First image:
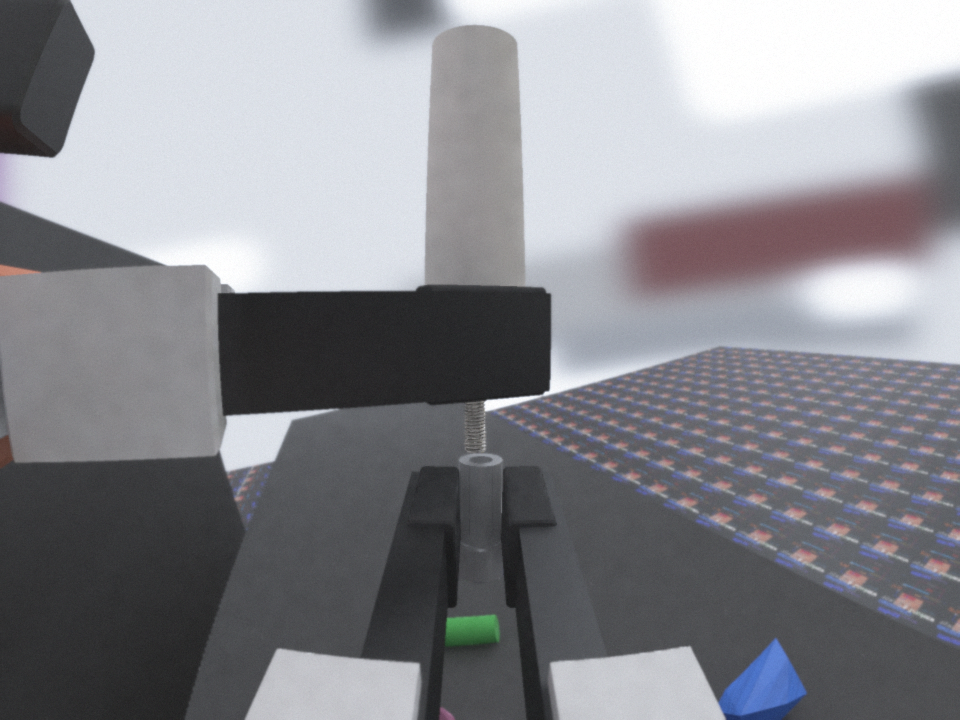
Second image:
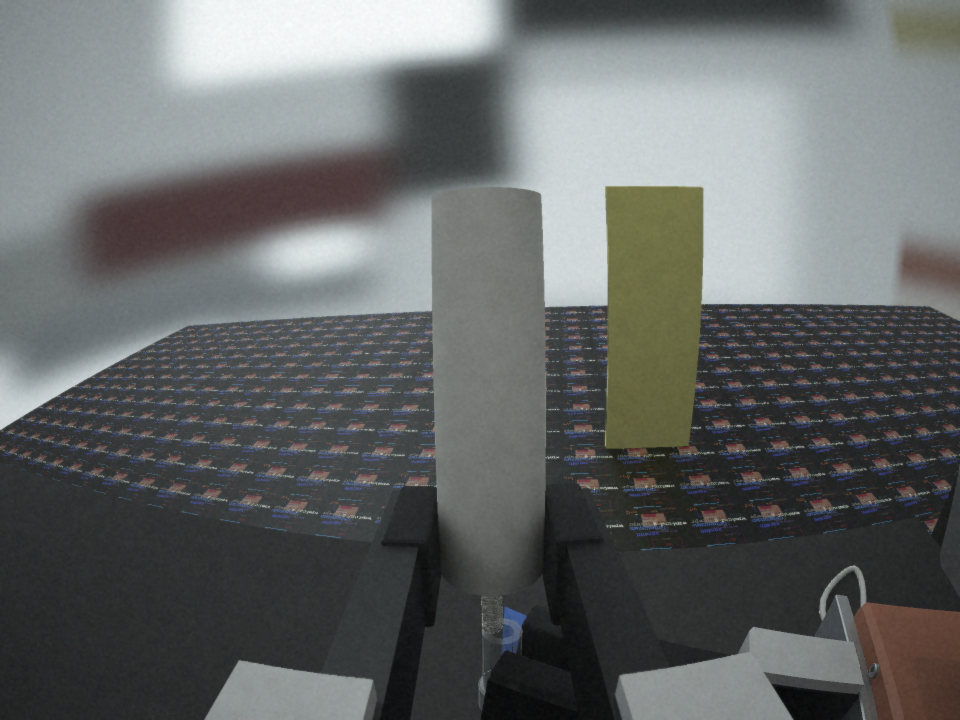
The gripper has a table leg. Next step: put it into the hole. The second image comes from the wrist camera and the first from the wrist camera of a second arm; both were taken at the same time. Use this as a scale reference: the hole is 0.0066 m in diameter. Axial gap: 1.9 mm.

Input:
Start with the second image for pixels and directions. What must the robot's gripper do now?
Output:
Shift the table leg 2.9 mm right. Then guide it straight in.
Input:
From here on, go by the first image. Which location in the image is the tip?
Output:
(475, 450)
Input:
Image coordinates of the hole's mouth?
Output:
(480, 459)
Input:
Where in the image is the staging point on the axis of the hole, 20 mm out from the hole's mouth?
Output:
(481, 387)
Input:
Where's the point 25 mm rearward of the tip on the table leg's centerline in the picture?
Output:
(475, 360)
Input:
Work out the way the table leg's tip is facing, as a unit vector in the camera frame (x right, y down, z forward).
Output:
[0.00, 1.00, 0.09]
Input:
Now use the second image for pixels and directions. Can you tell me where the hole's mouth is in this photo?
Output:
(502, 631)
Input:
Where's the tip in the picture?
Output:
(492, 627)
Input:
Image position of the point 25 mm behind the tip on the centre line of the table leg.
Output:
(491, 559)
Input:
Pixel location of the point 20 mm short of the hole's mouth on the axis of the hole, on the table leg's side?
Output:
(502, 578)
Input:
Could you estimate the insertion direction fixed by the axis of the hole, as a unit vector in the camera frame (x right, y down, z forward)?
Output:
[0.02, 0.99, 0.17]
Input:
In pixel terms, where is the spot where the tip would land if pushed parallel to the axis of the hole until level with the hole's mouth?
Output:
(492, 632)
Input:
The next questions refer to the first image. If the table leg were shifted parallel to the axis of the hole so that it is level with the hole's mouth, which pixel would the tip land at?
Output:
(475, 456)
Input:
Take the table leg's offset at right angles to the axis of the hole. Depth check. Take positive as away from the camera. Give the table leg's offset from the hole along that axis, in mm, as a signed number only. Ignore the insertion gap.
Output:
+2.5
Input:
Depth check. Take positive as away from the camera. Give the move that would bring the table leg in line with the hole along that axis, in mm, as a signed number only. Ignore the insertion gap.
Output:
-2.5
